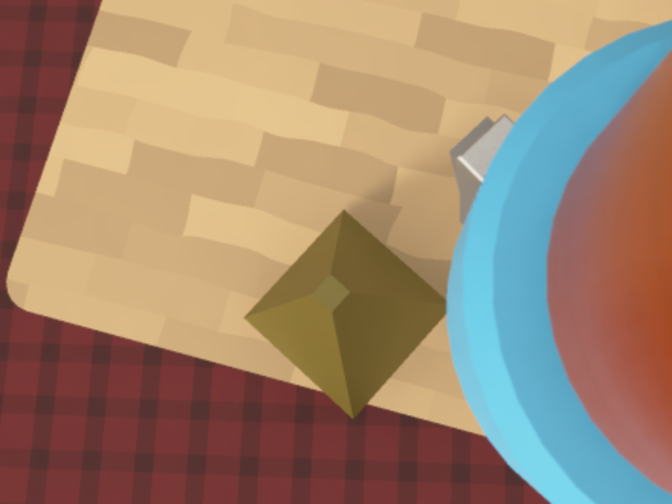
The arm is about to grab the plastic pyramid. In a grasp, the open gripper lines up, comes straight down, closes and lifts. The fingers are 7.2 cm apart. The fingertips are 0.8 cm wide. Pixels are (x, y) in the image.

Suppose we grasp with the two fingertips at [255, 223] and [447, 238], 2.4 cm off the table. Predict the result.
It slips out as the fingers close.
